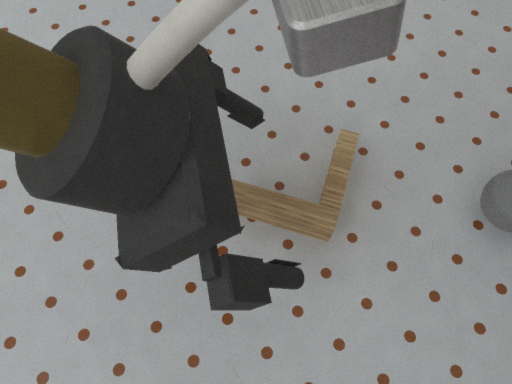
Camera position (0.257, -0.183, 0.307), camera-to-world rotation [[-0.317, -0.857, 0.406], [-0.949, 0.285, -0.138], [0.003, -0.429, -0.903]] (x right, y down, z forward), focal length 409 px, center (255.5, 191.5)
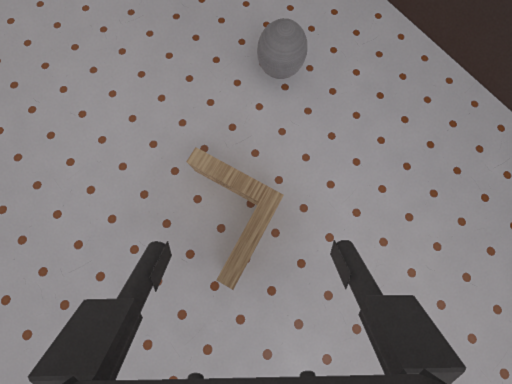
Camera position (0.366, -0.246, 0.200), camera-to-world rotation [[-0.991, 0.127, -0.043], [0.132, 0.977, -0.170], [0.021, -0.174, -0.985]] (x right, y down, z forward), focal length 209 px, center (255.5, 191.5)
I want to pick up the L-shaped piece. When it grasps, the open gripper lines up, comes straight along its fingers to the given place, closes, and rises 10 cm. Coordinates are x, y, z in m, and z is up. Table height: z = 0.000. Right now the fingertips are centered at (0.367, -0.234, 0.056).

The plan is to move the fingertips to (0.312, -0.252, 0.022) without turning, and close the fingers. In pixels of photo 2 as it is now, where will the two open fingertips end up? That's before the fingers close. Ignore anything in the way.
(250, 212) and (375, 212)

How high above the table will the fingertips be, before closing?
0.022 m

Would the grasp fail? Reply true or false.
true

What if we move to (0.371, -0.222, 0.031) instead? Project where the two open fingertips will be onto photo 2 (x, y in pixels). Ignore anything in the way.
(178, 261) and (318, 260)
